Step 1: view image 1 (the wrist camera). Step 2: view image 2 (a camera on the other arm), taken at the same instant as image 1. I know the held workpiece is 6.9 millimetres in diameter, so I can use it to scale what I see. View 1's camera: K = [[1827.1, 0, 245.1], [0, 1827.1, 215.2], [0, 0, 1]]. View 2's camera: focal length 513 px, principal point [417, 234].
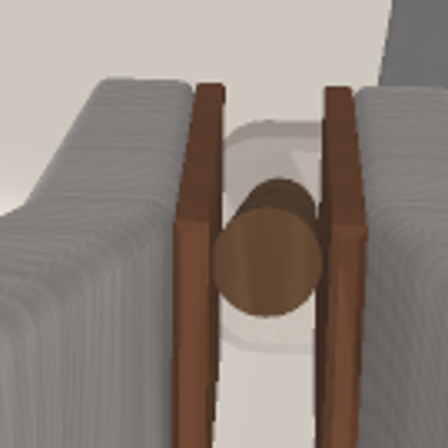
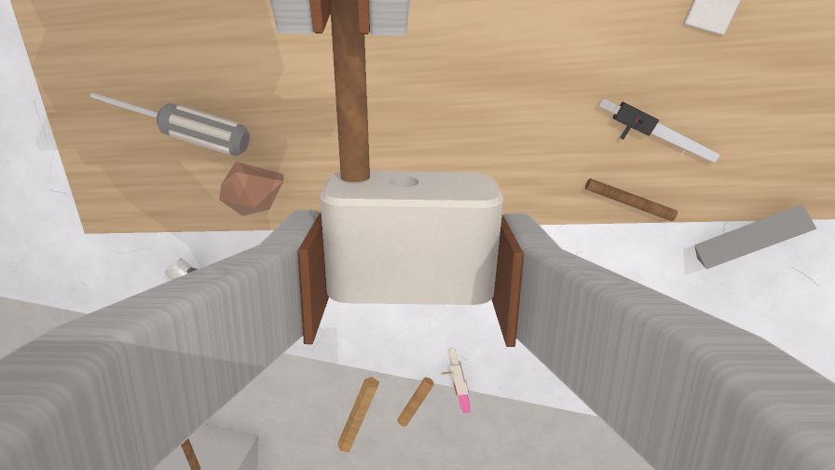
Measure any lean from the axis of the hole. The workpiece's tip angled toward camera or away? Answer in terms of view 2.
toward

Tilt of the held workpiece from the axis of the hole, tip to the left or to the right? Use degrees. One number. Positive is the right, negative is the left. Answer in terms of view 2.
1

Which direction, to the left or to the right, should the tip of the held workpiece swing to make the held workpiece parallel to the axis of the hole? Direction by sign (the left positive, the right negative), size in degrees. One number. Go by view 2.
1

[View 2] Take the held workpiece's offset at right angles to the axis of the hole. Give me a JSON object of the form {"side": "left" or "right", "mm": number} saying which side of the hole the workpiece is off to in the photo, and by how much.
{"side": "left", "mm": 11.3}

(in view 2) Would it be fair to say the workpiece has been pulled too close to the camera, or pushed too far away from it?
pushed
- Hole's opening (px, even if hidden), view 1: [404, 231]
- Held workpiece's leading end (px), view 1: [279, 215]
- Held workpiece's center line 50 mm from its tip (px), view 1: [267, 259]
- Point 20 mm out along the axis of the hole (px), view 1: [421, 261]
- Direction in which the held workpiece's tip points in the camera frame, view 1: [0.03, -0.06, 1.00]
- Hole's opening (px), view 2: [403, 181]
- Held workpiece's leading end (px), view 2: [355, 177]
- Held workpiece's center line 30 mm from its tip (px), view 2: [348, 41]
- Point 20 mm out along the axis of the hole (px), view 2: [404, 94]
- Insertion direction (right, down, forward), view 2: [-0.02, 0.89, 0.45]
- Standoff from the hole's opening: 0.4 mm
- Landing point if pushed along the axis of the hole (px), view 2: [355, 179]
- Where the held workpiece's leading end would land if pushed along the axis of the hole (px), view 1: [279, 215]

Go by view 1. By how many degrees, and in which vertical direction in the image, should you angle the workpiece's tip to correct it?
3° up

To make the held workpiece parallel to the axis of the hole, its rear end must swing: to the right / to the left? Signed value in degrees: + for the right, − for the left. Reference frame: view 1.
1
